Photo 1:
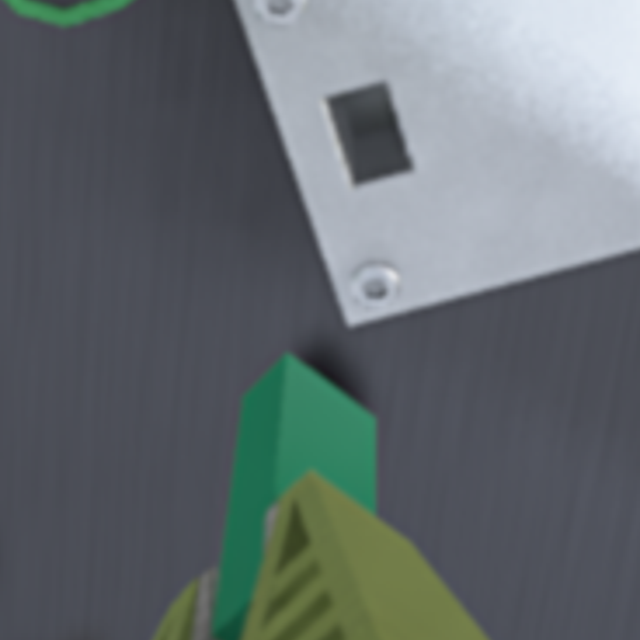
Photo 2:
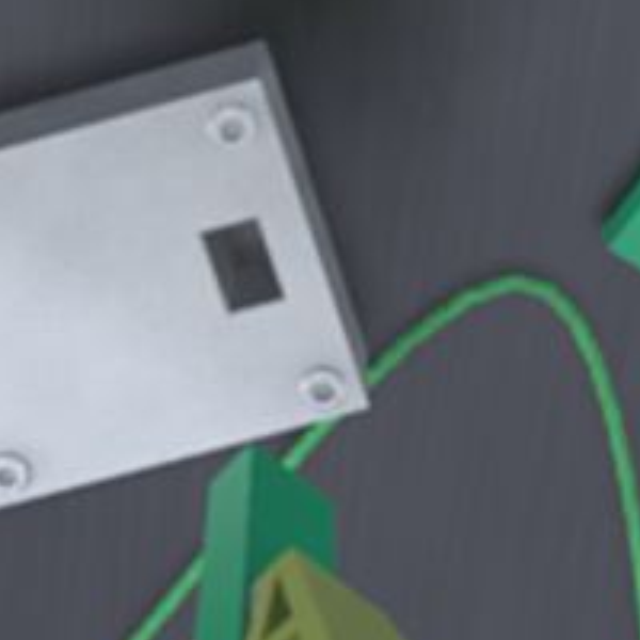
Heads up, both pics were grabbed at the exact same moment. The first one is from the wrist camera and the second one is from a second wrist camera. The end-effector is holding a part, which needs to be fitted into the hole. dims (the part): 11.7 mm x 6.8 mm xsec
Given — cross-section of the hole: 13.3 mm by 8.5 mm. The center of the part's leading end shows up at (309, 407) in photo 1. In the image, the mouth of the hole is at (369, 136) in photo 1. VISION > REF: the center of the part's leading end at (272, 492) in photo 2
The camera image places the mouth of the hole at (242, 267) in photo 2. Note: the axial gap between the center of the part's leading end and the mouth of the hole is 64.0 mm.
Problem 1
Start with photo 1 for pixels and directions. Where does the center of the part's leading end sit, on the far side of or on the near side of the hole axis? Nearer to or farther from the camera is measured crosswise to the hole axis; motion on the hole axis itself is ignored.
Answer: far side
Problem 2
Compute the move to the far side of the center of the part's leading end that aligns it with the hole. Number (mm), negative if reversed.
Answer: -2.1
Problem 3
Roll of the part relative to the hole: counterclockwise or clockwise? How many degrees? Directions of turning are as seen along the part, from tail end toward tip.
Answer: 31.8 deg counterclockwise
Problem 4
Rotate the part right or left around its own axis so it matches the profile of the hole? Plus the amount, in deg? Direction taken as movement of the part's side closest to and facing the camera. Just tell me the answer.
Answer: 31.8 deg right
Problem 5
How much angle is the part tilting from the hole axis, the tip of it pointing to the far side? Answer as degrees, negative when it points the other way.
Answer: -1.1
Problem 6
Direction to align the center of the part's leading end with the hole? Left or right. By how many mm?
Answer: 6.4 mm right
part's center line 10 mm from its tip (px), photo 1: (305, 465)
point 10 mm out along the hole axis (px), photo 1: (370, 167)
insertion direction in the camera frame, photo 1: [-0.06, -0.40, 0.91]
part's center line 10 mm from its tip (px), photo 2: (270, 542)
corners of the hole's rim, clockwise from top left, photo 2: (199, 234), (256, 219), (284, 300), (229, 315)
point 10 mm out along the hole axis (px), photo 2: (239, 297)
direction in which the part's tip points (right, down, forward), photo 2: [-0.08, -0.39, 0.92]
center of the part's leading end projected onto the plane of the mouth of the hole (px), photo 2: (287, 255)
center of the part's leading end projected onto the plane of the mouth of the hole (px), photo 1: (320, 150)
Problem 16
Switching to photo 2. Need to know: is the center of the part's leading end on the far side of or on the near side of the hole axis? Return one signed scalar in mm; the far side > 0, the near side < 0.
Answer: -2.6
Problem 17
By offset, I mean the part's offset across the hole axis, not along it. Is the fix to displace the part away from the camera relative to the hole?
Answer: Yes
